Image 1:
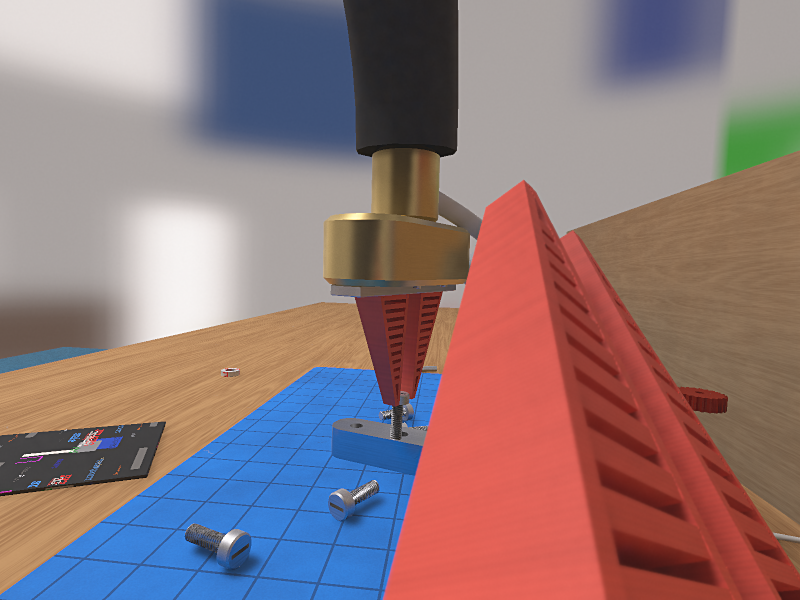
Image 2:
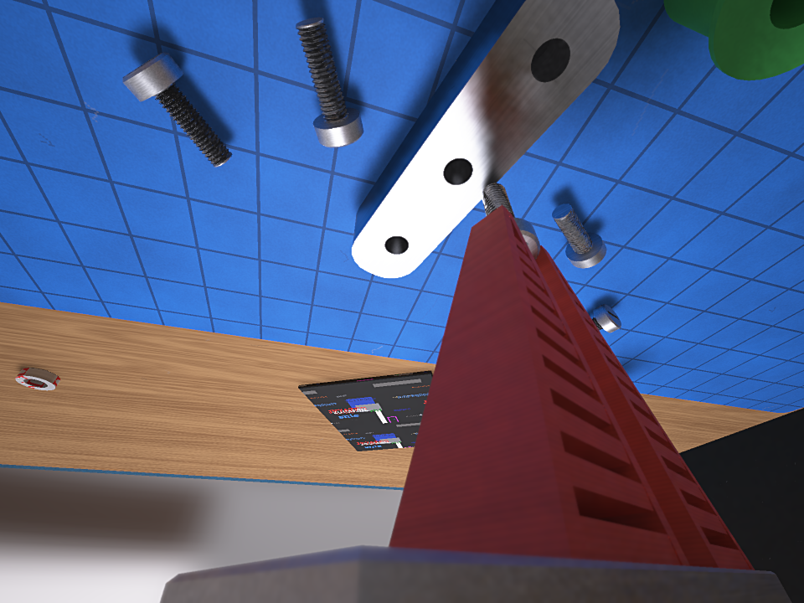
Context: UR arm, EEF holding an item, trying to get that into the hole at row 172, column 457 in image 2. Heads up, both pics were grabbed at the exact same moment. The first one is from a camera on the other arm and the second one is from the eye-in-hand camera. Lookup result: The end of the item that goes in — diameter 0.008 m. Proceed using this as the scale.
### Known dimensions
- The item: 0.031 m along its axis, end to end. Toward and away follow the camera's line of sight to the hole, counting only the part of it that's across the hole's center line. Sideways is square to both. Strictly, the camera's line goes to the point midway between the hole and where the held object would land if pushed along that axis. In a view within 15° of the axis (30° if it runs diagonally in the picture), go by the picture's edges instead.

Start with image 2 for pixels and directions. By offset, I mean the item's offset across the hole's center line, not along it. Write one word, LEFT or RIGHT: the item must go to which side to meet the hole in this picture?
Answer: LEFT
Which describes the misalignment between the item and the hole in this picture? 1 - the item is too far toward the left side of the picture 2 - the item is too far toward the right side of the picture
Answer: 2
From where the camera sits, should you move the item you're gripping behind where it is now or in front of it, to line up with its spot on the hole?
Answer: In front
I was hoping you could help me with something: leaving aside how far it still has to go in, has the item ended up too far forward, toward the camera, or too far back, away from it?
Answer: back
